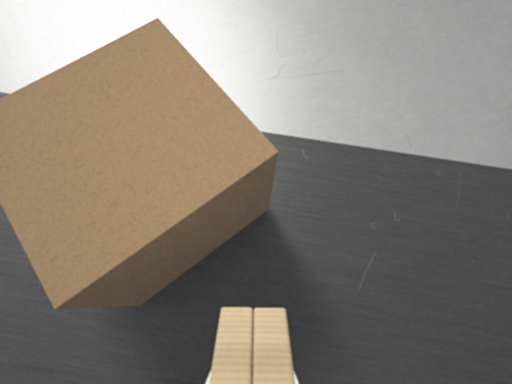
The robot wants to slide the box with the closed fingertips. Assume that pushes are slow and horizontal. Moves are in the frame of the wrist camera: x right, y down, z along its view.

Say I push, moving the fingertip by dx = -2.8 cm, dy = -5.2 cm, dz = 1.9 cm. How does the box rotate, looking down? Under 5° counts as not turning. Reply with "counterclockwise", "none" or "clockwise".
counterclockwise

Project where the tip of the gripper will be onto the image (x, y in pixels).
(186, 173)
